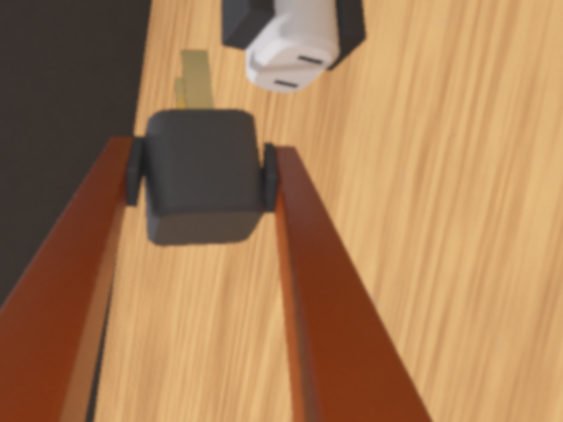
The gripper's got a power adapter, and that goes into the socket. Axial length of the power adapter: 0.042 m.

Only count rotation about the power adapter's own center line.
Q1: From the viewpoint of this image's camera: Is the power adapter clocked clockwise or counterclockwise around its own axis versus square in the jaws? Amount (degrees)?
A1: clockwise, 7.5 degrees

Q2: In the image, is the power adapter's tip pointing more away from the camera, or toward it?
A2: away

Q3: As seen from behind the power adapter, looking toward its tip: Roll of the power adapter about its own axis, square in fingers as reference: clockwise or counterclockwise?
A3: clockwise
